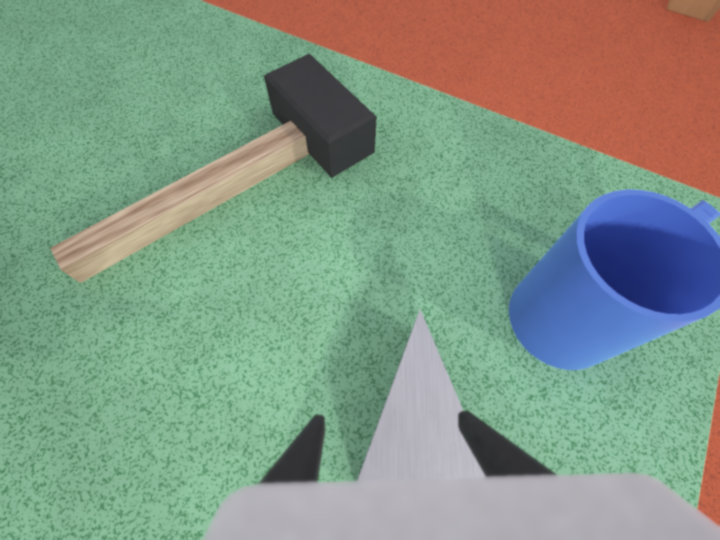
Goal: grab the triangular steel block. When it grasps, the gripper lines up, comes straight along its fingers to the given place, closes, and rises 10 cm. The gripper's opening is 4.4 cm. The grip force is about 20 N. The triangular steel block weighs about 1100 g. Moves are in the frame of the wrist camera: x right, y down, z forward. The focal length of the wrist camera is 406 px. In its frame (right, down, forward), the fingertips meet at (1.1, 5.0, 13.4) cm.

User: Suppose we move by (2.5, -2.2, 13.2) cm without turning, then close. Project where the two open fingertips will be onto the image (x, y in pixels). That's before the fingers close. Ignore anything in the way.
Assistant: (380, 313) and (447, 312)

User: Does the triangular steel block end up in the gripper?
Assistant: No.

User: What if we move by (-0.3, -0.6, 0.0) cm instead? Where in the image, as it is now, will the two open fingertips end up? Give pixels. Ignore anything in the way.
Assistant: (317, 405) and (450, 401)

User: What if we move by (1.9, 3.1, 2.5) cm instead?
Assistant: (379, 479) and (491, 476)

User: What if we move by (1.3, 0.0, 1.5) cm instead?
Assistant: (363, 408) and (482, 405)
